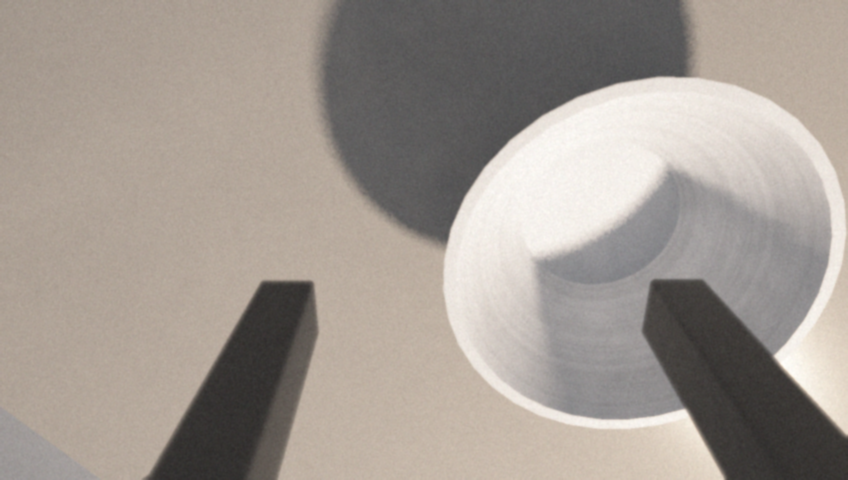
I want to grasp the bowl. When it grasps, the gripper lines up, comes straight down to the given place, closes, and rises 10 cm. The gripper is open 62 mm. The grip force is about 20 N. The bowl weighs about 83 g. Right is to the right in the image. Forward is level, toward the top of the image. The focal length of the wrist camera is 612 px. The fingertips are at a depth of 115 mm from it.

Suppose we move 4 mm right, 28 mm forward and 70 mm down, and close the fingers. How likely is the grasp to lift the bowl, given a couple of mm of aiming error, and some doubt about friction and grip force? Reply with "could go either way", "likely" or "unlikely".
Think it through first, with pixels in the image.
Open fingertips: (366, 85) and (594, 84)
Their height above the table: 26 mm
Way in: a finger hits the bowl at (658, 80).
Answer: unlikely
